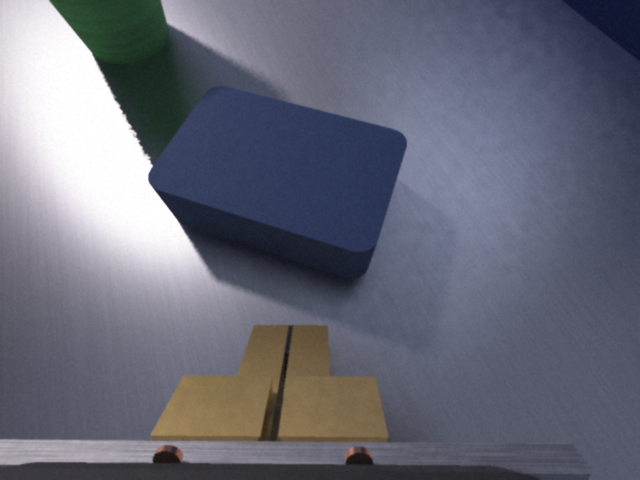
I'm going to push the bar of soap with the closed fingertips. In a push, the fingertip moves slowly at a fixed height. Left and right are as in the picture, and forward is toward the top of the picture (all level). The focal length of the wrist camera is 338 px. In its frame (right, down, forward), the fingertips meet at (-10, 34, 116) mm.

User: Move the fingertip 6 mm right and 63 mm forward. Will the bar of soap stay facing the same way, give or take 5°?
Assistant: No

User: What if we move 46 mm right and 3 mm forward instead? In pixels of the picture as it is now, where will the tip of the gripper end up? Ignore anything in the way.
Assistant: (424, 329)

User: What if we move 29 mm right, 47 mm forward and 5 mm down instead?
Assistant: (364, 225)

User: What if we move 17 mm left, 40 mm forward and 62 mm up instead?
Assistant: (206, 111)

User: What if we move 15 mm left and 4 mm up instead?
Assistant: (246, 335)

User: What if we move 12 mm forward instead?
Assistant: (292, 303)
